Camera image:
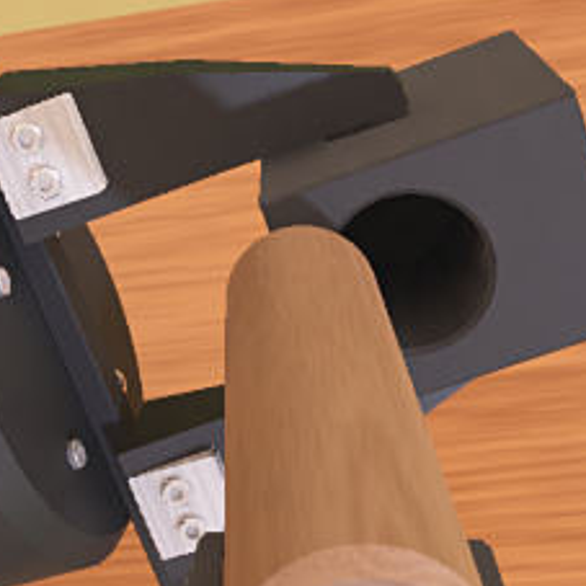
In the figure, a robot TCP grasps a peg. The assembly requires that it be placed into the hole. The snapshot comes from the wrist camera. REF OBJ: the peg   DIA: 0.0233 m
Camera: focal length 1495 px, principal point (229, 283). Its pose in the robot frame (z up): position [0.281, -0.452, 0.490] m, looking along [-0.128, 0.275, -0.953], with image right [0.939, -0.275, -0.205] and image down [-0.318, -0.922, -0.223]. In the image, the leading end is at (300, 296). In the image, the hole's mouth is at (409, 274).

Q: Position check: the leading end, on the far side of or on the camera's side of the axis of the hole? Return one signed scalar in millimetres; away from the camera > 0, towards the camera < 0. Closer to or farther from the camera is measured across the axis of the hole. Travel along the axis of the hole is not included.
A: 0
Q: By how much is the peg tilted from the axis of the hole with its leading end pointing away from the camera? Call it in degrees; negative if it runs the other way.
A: 1
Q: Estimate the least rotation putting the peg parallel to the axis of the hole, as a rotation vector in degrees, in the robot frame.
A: [1, -2, -1]
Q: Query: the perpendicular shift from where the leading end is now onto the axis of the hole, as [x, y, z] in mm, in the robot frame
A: [16.7, -2.5, -1.4]
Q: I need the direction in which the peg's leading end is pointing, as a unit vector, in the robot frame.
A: [-0.04, 0.52, -0.85]
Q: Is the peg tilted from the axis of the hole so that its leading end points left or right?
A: Left
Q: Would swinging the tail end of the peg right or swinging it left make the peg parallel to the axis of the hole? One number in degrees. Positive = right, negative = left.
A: -2
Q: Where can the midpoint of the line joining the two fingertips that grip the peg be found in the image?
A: (343, 546)
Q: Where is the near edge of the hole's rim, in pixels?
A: (398, 196)
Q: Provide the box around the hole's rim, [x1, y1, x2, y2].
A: [328, 195, 490, 350]
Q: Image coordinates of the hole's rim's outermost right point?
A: (490, 262)
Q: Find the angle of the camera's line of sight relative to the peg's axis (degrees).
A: 17
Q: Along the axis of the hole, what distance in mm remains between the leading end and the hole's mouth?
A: 2 mm
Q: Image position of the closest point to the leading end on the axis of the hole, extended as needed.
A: (410, 278)
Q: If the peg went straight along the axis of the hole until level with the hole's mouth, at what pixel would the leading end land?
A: (300, 291)
